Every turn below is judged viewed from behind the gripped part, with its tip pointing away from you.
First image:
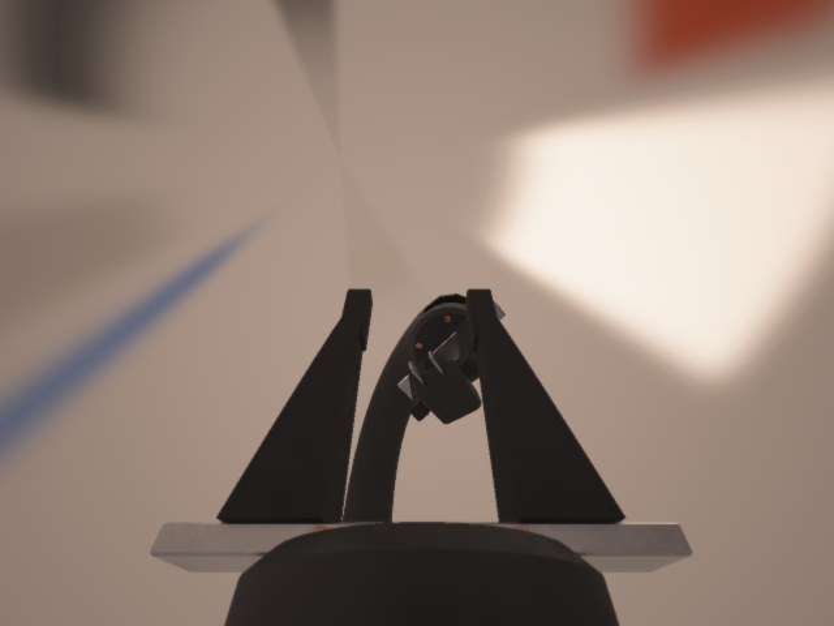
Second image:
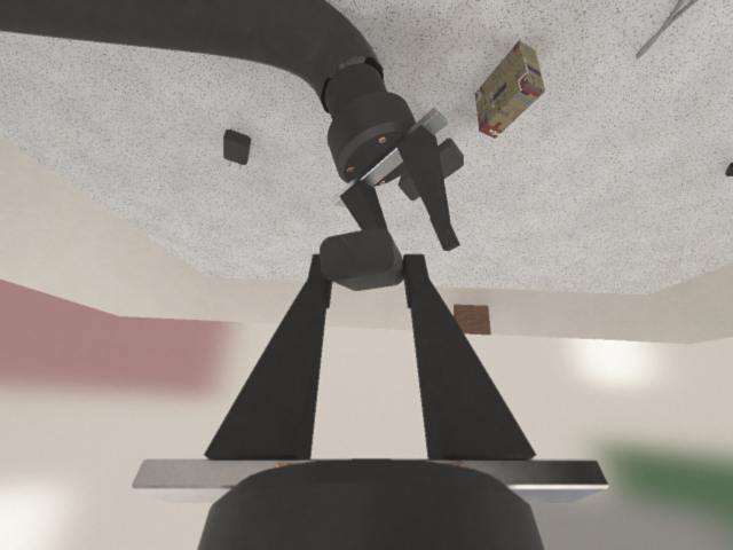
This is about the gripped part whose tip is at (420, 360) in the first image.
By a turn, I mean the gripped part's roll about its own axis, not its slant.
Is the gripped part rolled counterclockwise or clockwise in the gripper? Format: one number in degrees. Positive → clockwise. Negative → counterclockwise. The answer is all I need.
-7

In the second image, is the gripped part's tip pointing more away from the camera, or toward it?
Away

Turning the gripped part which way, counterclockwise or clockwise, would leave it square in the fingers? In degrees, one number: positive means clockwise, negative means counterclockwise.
7
